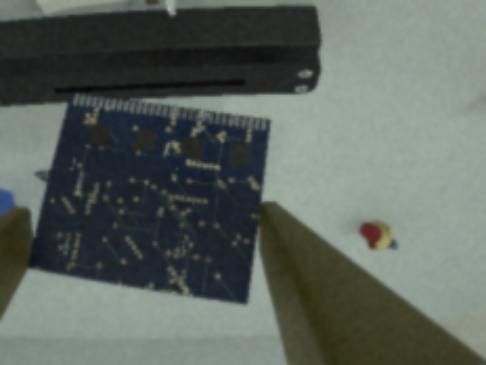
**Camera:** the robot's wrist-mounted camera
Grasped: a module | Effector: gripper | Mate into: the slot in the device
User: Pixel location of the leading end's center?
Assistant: [169, 106]

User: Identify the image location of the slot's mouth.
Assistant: [148, 86]

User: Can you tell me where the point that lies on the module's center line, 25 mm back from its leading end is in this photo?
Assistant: [154, 182]

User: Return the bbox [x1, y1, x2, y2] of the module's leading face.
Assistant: [74, 92, 267, 121]

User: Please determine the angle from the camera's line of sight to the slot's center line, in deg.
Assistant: 60

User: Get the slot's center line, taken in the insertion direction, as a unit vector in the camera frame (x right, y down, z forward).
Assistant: [-0.03, -0.93, 0.37]

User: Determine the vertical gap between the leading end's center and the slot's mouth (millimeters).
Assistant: 14

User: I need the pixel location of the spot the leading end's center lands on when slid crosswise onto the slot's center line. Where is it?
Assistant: [147, 124]

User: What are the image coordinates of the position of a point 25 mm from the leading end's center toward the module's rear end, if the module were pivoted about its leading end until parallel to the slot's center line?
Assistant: [170, 182]

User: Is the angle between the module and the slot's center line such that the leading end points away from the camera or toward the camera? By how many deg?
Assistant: 2° toward

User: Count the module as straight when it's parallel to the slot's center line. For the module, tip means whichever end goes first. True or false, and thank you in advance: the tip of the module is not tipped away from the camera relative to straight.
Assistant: True

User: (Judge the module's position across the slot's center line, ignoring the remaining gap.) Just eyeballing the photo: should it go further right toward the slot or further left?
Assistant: It should go further left.

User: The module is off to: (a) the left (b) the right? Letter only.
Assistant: b

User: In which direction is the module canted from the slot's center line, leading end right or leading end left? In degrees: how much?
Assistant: 10° right

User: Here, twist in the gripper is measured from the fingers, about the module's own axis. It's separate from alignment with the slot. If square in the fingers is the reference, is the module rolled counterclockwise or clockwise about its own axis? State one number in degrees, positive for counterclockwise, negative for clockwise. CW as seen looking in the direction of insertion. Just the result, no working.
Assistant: 0

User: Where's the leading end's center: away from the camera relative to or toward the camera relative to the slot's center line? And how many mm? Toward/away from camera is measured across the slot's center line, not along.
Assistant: 12 mm toward

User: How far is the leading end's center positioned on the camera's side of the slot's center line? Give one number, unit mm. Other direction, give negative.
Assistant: +12

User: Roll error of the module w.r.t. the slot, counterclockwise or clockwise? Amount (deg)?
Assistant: 1° clockwise

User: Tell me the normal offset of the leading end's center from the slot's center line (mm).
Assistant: 14
